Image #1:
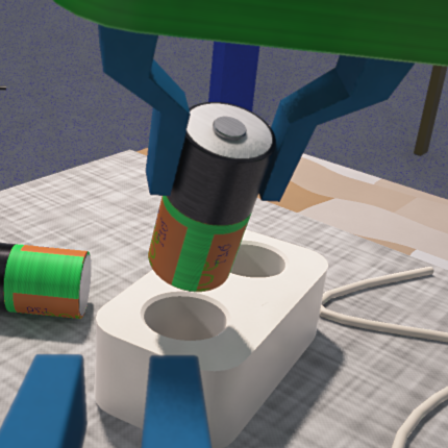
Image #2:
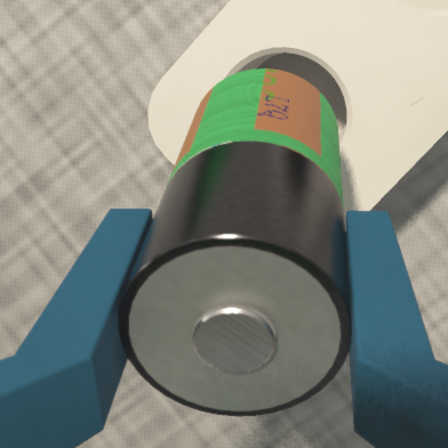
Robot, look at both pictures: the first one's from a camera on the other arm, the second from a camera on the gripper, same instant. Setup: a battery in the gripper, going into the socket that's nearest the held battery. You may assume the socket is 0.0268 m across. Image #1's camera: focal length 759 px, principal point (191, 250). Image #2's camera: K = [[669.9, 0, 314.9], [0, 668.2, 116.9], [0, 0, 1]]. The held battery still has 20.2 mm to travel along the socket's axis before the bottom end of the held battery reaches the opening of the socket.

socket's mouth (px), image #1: (185, 314)
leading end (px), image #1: (189, 261)
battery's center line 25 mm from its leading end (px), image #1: (207, 200)
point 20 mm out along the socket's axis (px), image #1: (190, 259)
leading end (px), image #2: (265, 135)
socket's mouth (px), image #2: (282, 117)
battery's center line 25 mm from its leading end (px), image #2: (254, 211)
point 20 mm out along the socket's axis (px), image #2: (268, 129)
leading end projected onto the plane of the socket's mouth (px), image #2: (280, 122)
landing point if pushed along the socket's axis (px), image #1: (184, 316)

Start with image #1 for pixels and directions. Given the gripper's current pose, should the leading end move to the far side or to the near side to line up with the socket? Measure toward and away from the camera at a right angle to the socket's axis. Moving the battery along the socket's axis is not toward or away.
far side

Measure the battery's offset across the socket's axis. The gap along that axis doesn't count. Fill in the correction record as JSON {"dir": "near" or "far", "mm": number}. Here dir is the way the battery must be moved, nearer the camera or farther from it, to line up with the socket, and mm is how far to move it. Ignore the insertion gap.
{"dir": "far", "mm": 1.2}

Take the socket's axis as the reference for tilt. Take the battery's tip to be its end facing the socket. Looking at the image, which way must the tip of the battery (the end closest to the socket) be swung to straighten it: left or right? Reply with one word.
right

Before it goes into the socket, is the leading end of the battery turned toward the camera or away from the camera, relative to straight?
away

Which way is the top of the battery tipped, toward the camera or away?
toward

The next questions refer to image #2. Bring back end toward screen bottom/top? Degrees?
Toward screen top, 18°

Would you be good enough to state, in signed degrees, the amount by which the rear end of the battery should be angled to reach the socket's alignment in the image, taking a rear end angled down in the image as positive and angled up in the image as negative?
-18°

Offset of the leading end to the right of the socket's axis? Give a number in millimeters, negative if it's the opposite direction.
-0.5

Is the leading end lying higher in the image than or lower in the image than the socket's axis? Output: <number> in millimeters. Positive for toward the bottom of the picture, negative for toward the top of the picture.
+1.1
